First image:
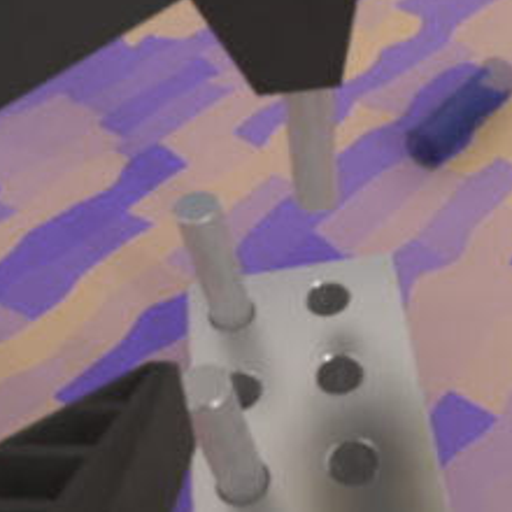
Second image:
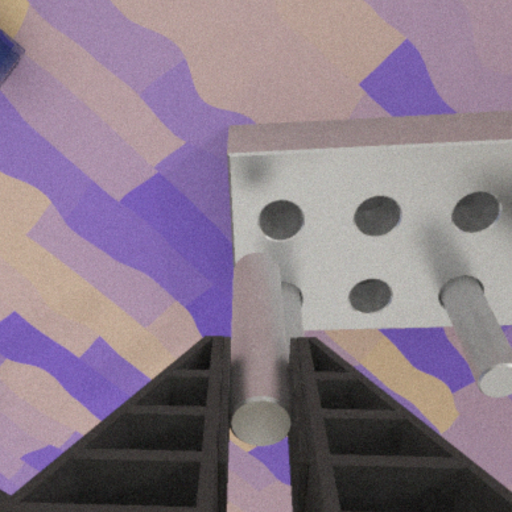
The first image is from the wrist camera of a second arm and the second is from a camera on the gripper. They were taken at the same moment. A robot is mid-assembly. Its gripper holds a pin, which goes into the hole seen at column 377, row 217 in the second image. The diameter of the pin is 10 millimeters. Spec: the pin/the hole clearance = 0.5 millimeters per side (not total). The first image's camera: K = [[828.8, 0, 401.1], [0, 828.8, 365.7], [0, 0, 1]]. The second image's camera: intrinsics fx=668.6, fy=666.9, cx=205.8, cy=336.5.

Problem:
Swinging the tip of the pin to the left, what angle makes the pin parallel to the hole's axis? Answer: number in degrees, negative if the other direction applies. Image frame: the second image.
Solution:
-1.1

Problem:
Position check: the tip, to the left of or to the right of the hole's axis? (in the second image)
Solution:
left

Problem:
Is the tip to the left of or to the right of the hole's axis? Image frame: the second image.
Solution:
left

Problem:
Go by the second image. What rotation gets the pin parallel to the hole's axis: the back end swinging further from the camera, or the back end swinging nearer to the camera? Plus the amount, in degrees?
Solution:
3.9° further

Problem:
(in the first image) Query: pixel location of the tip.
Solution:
(316, 199)

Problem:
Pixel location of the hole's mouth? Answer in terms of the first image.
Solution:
(339, 373)

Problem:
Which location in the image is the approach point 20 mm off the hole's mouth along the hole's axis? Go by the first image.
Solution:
(328, 318)

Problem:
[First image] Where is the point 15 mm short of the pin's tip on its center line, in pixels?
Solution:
(311, 145)

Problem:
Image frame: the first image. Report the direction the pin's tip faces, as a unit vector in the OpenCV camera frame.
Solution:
[-0.02, 0.60, 0.80]

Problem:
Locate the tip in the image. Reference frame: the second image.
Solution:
(256, 272)

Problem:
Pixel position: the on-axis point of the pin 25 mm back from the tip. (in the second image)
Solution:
(258, 335)

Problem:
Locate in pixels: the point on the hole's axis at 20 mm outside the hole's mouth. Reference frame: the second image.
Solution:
(391, 259)

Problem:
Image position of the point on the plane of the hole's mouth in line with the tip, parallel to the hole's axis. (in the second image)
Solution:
(255, 216)

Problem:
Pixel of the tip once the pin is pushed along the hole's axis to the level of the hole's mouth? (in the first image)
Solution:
(330, 278)
